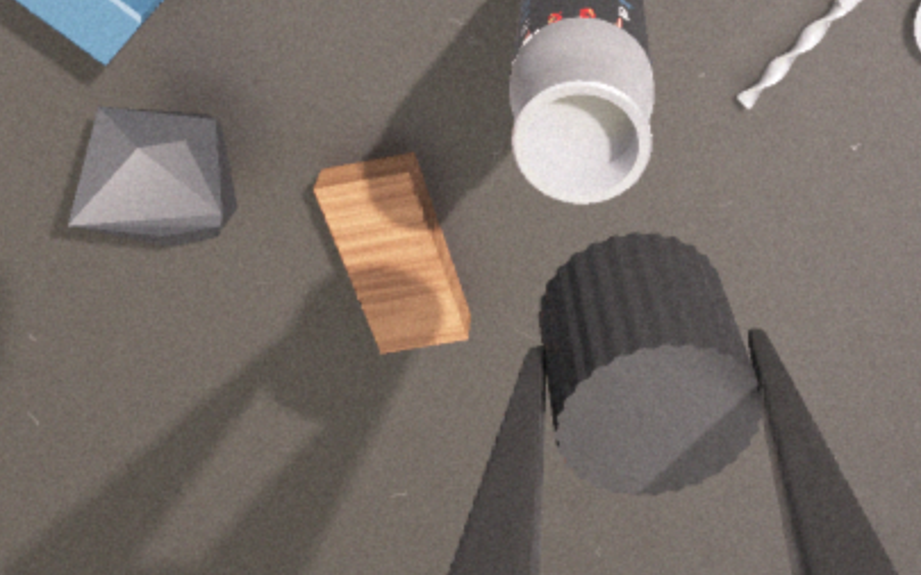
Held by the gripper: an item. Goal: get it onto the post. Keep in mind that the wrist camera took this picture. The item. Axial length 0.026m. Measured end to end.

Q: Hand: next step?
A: Tilt the item's back end 7 deg left and 3 deg towards the camera, pivoting on its leading end. Shift the item 8 mm left and 10 mm towards the camera. Then slide it straight on.
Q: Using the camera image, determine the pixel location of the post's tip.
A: (582, 146)
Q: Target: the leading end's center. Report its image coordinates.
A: (631, 308)
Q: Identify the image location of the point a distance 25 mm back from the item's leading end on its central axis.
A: (659, 419)
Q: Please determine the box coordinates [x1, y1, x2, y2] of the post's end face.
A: [514, 85, 648, 203]
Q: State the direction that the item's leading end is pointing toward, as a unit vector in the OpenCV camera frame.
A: [-0.18, -0.58, 0.79]
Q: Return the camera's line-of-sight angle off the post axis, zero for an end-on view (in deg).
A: 29 deg
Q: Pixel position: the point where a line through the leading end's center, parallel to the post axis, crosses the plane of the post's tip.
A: (624, 191)
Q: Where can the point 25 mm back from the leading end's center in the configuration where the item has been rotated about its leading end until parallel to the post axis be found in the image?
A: (638, 414)
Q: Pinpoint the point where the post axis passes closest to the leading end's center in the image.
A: (581, 258)
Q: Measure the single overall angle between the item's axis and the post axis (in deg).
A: 8 deg
